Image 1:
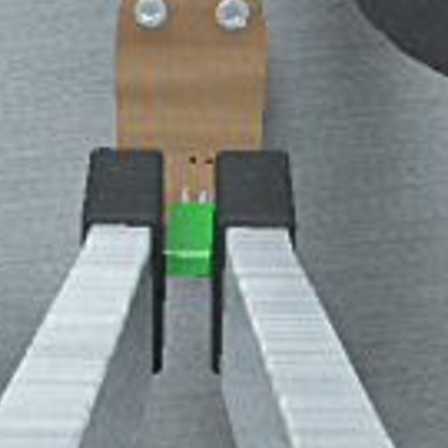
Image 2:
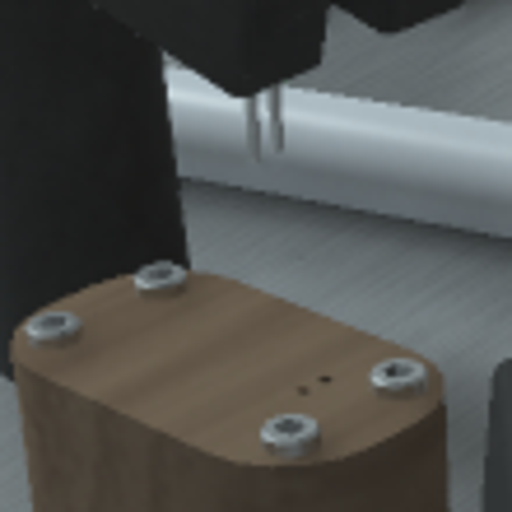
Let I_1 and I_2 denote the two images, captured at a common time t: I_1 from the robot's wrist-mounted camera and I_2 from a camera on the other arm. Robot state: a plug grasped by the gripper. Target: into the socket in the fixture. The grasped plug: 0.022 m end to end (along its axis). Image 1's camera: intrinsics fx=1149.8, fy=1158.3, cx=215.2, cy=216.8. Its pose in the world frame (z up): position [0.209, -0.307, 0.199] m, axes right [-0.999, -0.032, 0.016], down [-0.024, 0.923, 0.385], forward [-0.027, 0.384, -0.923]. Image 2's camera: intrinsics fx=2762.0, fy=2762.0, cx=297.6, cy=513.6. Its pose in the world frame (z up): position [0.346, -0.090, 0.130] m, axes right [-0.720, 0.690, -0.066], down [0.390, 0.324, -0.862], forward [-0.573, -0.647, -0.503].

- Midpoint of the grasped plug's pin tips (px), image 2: (266, 155)
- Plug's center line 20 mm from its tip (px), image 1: (187, 257)
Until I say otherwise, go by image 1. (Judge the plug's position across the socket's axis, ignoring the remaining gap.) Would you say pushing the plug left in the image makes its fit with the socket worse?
Yes
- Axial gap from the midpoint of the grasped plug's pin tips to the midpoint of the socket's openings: 20.5 mm
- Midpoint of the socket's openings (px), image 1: (200, 161)
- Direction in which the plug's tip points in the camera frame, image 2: [0.05, 0.82, 0.57]
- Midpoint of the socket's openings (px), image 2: (315, 384)
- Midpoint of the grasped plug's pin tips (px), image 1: (194, 192)
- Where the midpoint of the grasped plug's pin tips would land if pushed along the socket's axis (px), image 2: (284, 379)
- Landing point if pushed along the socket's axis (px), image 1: (194, 145)
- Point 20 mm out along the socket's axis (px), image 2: (299, 165)
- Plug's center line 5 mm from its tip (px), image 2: (263, 100)
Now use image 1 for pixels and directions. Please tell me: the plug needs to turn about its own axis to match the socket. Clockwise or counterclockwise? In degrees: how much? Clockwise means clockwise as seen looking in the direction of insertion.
Unclear from this view: somewhere between 7° clockwise and 30° counterclockwise. A closer look or another angle would help.
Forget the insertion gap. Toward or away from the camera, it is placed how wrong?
Too much toward the camera
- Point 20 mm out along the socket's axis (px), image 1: (201, 208)
